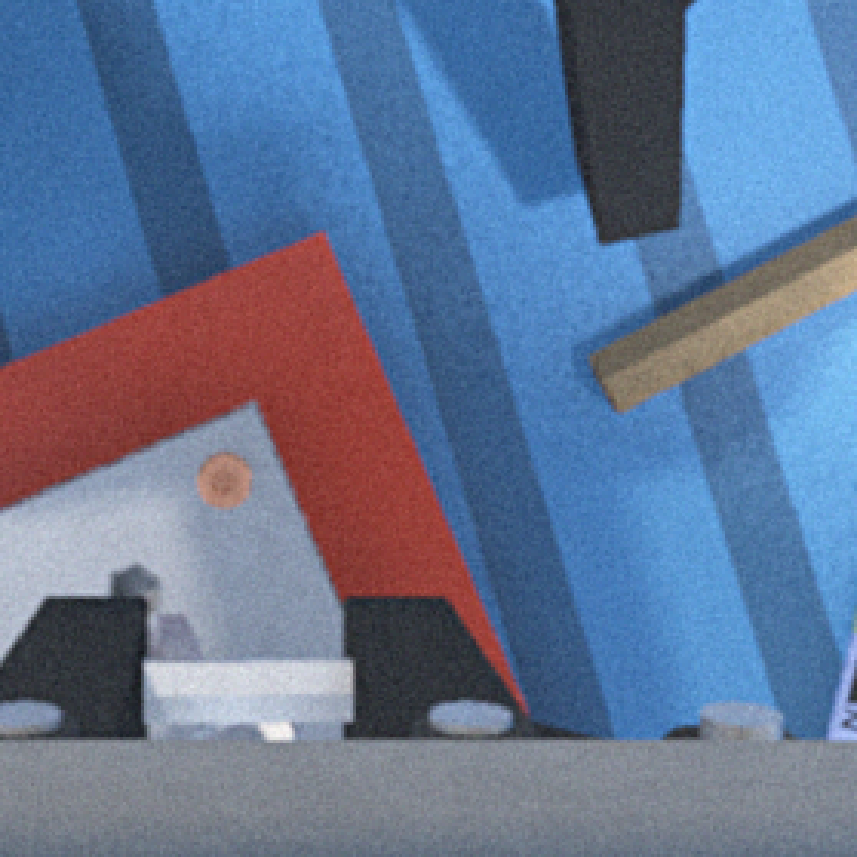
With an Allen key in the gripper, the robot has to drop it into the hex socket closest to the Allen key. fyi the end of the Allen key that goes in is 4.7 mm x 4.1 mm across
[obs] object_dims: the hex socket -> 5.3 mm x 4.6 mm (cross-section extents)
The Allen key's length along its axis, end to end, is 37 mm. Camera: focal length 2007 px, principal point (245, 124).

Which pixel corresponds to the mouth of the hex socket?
(133, 594)

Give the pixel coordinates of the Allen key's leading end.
(171, 637)

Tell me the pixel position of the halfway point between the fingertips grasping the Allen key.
(245, 672)

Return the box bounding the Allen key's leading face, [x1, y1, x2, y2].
[145, 613, 196, 661]

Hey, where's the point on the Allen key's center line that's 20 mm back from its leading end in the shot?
(174, 665)

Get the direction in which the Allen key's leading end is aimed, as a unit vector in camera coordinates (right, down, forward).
[-0.05, 0.15, 0.99]

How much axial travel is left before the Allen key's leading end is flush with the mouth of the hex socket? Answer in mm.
Hard to tell from nearly end-on: about 5 to 26 mm. A look from the side would help.

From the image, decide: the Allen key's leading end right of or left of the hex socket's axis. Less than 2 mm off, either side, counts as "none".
Right

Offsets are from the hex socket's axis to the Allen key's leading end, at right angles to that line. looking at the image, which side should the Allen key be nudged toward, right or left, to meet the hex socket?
left

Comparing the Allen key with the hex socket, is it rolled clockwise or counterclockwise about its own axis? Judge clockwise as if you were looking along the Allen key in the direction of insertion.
Clockwise

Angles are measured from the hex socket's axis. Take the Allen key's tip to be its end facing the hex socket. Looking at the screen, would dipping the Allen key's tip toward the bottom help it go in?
No

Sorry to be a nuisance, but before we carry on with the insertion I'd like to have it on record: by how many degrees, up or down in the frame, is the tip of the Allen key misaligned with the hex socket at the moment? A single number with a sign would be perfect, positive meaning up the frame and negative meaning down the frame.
-5.0°

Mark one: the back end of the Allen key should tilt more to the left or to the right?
left
